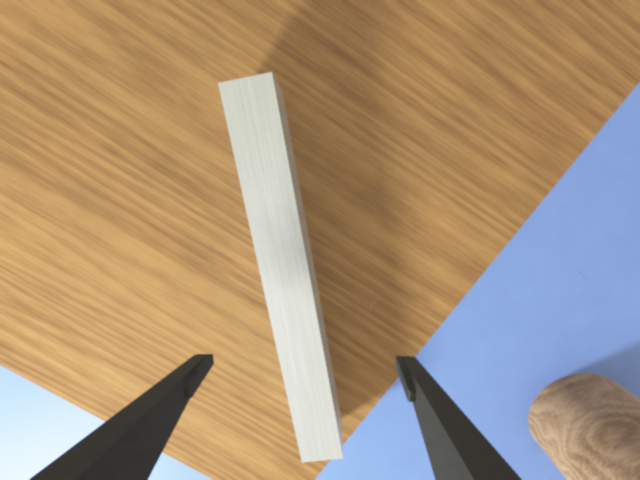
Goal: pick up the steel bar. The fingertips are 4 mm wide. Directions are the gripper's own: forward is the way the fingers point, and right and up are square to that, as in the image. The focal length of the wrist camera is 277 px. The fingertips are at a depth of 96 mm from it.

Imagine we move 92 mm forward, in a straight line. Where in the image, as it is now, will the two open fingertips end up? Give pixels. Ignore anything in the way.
[270, 273] and [363, 273]

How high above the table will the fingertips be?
-13 mm

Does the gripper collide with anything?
Yes

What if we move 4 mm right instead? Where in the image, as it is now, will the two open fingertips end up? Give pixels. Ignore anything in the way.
[225, 358] and [407, 360]

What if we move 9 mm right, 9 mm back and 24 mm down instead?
[235, 440] and [425, 444]
